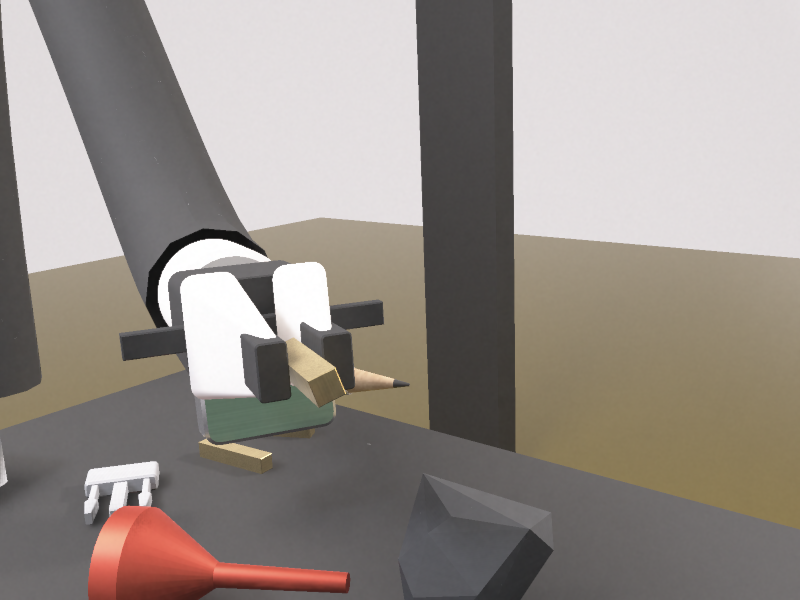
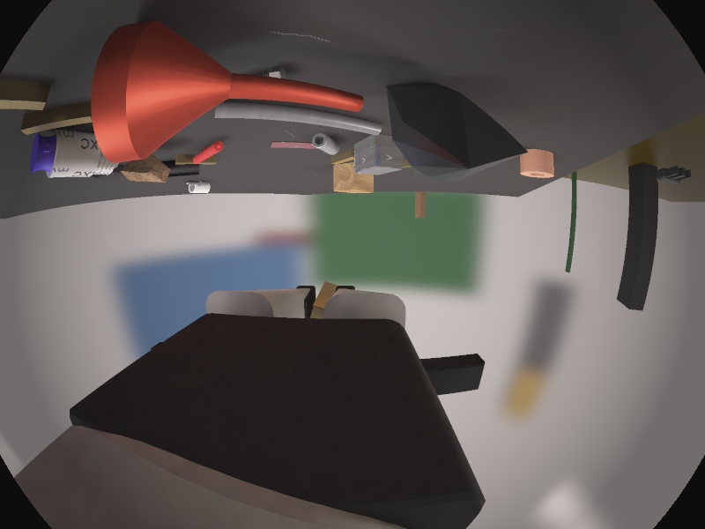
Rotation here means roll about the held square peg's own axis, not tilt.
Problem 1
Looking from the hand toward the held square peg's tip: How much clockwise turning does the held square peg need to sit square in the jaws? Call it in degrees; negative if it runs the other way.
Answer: -18
